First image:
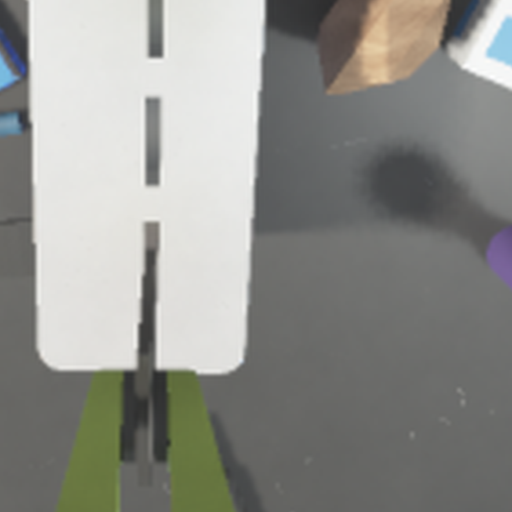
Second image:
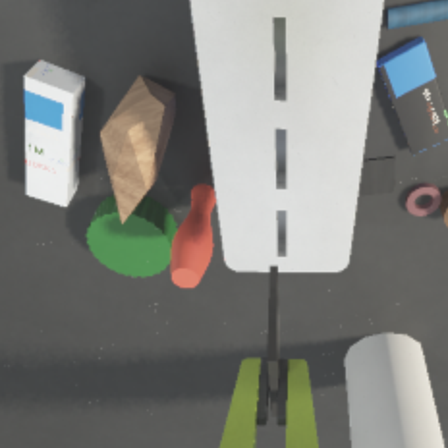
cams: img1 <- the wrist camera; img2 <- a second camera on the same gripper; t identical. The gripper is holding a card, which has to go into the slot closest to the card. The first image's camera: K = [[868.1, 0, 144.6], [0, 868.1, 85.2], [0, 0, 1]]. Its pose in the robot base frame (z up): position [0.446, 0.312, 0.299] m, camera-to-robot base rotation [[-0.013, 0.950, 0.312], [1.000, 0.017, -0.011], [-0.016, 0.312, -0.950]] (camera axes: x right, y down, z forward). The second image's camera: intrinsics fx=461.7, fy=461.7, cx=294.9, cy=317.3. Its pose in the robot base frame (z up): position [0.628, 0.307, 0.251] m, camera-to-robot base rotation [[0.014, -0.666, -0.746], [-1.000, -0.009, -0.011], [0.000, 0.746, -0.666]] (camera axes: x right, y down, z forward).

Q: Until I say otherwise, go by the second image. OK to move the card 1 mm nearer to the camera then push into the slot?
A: No. That move goes the wrong way. Shift the card 1 mm further from the camera. Then guide it straight in.
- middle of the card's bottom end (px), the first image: (150, 305)
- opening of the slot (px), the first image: (153, 142)
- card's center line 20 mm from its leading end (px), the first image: (146, 372)
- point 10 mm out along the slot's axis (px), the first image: (152, 157)
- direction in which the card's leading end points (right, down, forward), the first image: [0.03, -0.31, 0.95]
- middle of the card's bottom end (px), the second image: (275, 296)
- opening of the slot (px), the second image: (280, 160)
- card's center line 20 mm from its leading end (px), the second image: (274, 352)
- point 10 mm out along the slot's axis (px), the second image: (280, 174)
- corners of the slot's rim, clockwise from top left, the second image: (274, 128), (286, 128), (286, 189), (276, 189)
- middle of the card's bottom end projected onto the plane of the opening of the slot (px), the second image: (280, 157)
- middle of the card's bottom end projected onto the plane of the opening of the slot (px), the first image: (153, 147)
